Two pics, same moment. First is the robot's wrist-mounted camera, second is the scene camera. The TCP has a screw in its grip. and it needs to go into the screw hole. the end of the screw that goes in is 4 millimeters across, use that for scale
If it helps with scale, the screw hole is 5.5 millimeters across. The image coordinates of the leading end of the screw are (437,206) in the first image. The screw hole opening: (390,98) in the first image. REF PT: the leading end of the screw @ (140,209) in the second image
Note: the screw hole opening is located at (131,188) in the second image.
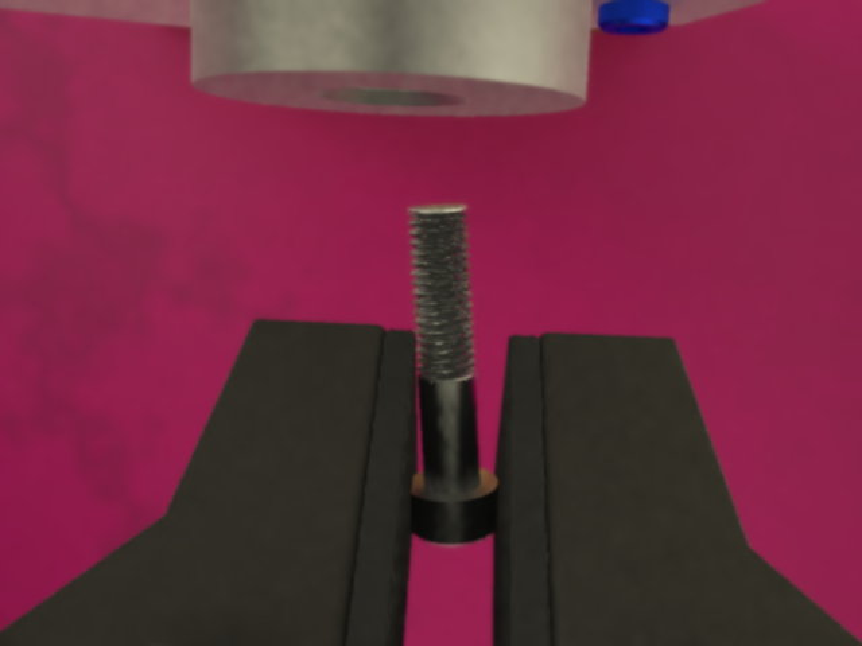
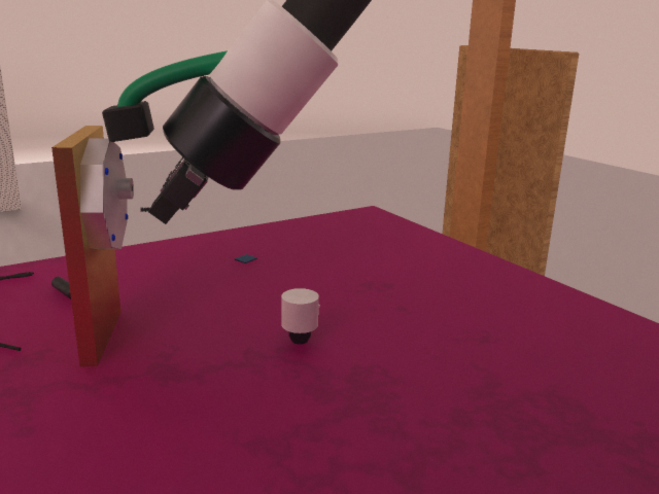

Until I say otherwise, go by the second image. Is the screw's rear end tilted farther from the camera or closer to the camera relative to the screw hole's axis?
farther
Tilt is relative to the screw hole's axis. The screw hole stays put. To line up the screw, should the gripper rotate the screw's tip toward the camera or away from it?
Rotate the tip 6° away from the camera.
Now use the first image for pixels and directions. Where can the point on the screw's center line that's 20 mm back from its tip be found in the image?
(453,501)
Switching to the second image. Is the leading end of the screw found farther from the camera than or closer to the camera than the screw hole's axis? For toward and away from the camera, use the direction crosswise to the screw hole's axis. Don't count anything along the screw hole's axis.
farther
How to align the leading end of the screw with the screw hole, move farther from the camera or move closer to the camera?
closer
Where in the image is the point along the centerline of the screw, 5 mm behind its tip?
(147,209)
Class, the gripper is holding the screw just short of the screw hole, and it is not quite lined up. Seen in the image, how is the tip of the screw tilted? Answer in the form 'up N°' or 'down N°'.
up 2°
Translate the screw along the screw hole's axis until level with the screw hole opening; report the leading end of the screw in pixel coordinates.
(134,209)
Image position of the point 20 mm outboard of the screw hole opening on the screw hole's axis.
(158,188)
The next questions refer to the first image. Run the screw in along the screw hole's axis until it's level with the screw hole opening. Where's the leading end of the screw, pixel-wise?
(440,128)
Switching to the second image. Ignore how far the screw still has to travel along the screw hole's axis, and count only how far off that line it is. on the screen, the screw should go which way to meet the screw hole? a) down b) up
b
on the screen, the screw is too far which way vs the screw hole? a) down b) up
a
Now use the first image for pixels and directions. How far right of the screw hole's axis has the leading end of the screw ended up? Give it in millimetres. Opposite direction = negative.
2.6
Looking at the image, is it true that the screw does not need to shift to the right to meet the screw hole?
Yes
